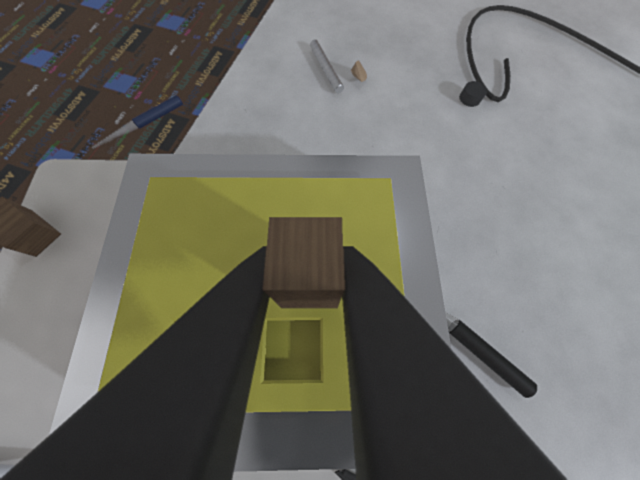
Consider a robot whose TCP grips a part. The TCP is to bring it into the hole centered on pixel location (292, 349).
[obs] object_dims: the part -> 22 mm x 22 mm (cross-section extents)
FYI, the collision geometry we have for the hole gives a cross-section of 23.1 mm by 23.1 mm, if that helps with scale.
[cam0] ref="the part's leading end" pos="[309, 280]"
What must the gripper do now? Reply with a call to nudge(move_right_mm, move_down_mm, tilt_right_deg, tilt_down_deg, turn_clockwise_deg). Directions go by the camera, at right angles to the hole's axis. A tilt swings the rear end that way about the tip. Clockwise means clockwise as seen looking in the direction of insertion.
nudge(-6.9, 26.1, 1, 3, -1)
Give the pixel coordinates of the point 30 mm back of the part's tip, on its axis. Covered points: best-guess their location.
[305, 257]
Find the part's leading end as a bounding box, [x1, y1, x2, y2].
[281, 254, 337, 308]
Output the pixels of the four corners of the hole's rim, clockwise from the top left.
[266, 320], [320, 319], [320, 380], [262, 381]
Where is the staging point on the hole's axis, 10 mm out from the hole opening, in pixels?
[290, 350]
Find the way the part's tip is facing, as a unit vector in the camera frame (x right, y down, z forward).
[0.00, 0.39, 0.92]
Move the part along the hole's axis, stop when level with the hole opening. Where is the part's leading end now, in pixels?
[310, 285]
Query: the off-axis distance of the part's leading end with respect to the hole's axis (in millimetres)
27.0 mm
